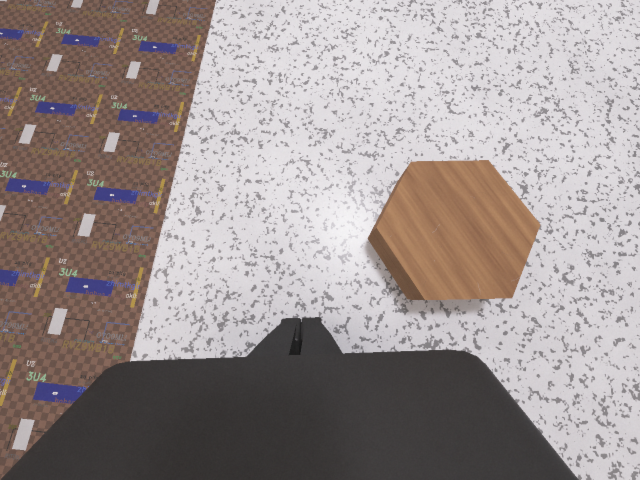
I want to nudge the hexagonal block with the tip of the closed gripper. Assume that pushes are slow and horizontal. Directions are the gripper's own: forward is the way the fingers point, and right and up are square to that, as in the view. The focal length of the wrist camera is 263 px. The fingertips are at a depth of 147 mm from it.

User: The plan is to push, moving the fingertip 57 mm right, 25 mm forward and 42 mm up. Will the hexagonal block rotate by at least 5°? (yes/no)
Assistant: yes
